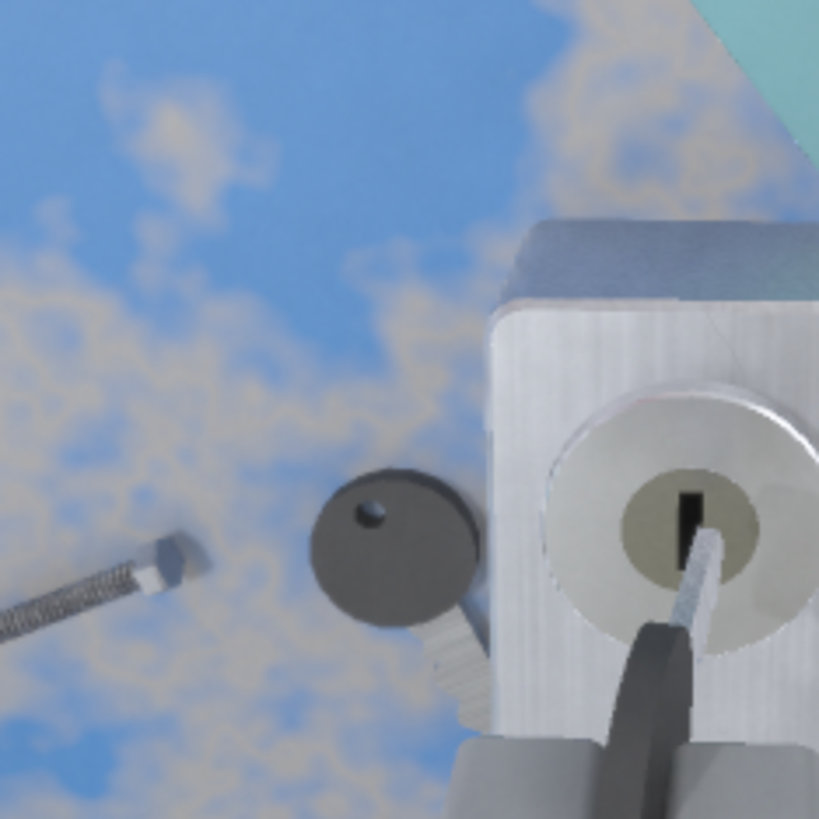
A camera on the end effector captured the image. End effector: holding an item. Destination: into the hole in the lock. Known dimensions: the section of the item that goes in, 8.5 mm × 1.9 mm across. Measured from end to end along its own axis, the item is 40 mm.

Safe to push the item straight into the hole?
No. Swing the item's tail end 10.1° right, pivoting on its tip. Shift the item 0.0022 m left and 0.0030 m away from the camera. Then guide it straight in.

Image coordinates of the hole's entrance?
(690, 530)

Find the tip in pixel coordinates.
(712, 550)

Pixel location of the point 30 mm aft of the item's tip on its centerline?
(645, 792)

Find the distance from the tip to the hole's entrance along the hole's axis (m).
0.0079 m

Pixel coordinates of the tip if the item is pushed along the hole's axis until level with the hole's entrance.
(711, 504)

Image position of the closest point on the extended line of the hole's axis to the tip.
(689, 578)

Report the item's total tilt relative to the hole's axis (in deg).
10.1°
